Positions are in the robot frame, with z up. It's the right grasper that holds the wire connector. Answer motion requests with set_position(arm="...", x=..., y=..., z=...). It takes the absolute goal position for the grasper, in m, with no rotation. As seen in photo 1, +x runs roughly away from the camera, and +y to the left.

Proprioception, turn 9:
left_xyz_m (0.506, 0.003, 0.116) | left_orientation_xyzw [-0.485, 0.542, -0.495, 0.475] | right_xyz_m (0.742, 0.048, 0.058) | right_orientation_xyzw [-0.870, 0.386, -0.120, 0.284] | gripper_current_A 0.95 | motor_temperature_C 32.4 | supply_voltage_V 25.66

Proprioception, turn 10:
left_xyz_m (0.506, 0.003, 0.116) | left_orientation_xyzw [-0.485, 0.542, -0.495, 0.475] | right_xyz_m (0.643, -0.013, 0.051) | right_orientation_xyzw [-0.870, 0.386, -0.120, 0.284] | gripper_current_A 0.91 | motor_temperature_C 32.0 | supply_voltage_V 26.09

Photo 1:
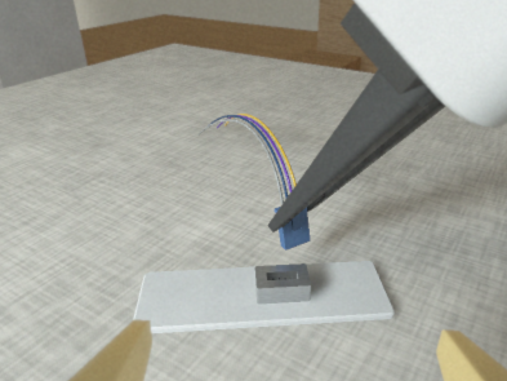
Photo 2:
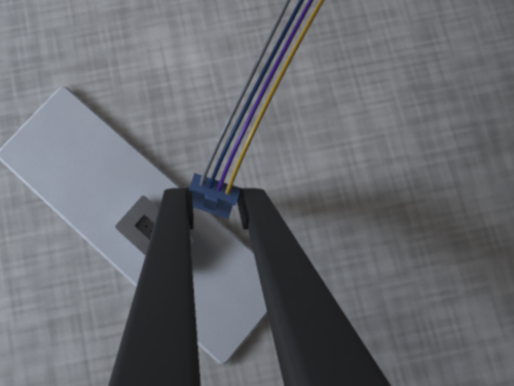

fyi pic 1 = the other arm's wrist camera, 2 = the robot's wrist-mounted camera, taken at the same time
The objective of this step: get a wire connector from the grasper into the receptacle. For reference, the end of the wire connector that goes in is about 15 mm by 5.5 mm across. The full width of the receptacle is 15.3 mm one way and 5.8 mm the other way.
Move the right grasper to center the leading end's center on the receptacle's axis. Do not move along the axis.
set_position(arm="right", x=0.621, y=-0.004, z=0.051)
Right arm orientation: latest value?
[-0.870, 0.386, -0.120, 0.284]
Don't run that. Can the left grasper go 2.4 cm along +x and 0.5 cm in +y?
set_position(arm="left", x=0.530, y=0.008, z=0.116)
